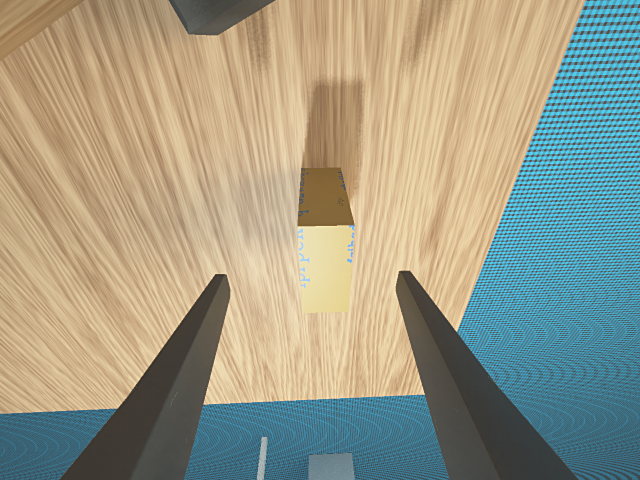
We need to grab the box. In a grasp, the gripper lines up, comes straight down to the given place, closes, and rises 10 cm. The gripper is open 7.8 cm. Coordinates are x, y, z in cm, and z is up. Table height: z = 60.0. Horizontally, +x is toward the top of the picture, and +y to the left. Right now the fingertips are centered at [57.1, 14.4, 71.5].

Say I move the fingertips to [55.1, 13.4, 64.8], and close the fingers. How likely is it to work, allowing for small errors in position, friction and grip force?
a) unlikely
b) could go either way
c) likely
c

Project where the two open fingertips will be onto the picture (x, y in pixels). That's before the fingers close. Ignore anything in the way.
[270, 236] and [382, 234]

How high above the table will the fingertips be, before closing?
4.8 cm
